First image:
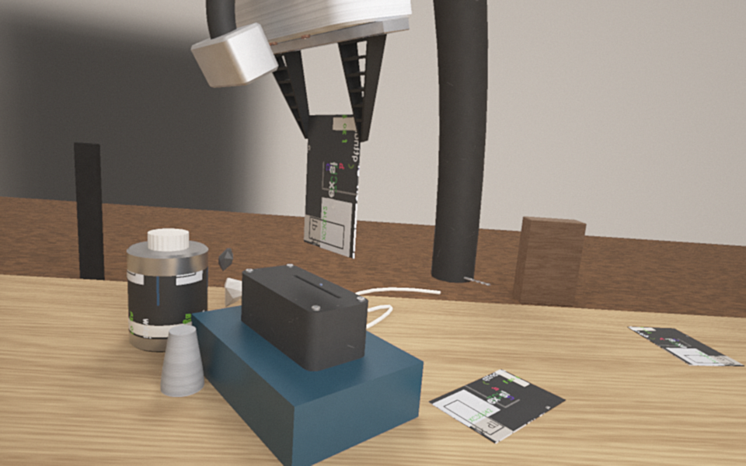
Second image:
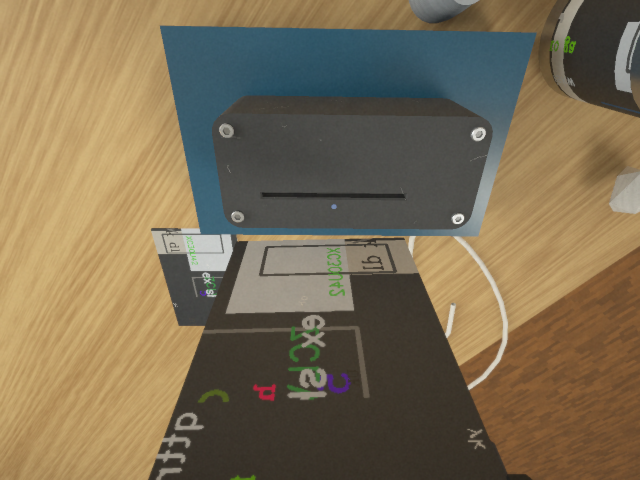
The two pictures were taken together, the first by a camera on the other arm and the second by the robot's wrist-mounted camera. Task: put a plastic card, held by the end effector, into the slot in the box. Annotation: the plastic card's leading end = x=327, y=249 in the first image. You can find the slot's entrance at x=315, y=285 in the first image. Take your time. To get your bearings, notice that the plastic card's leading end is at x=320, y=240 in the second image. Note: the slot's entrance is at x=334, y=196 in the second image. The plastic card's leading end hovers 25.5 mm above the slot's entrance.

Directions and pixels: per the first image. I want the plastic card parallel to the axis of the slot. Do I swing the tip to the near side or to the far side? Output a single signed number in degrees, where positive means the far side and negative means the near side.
0

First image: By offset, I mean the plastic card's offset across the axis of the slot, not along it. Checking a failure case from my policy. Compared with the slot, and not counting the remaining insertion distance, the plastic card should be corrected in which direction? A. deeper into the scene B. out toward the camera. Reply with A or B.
A

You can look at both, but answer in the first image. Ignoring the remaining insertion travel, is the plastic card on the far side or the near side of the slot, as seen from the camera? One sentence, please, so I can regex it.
It is on the near side.

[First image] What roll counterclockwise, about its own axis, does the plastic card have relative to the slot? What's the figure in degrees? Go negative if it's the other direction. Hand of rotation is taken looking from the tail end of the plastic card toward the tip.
2
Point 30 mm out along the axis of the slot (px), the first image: x=318, y=241
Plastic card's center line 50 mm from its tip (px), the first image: x=330, y=172
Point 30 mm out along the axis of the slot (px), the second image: x=338, y=236
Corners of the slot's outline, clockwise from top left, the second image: x=263, y=193, x=405, y=194, x=404, y=198, x=263, y=197
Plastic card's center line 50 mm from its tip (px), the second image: x=323, y=370
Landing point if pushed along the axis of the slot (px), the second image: x=320, y=205
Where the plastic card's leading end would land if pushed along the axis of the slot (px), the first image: x=325, y=287

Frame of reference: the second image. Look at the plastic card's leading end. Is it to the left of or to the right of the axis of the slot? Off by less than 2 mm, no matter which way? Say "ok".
Left
